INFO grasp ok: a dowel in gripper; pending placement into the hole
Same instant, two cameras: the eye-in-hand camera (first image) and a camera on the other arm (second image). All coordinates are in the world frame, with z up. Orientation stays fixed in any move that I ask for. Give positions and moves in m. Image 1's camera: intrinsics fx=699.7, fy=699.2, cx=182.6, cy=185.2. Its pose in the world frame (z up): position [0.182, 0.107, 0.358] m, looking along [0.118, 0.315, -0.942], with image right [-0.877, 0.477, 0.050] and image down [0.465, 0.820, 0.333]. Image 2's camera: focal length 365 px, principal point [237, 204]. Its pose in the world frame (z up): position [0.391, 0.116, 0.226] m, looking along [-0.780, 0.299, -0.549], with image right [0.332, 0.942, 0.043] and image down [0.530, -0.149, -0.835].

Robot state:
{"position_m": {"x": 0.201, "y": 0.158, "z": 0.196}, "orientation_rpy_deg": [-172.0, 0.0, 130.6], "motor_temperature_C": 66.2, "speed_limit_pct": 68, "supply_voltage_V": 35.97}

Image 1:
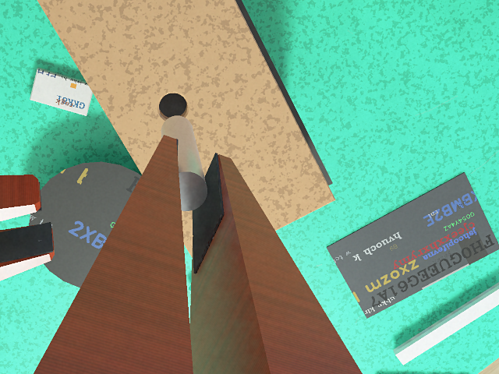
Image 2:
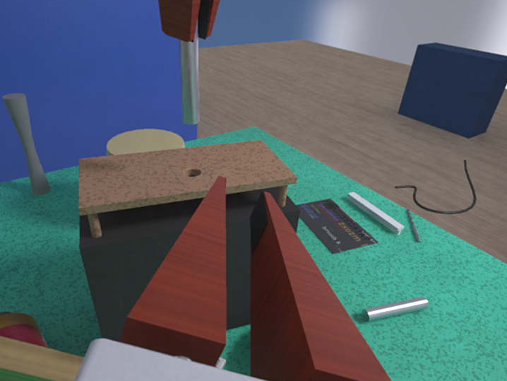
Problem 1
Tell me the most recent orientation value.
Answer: [-172.0, 0.0, 130.6]
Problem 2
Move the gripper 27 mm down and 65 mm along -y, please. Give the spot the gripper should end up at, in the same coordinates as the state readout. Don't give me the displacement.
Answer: {"x": 0.201, "y": 0.093, "z": 0.169}
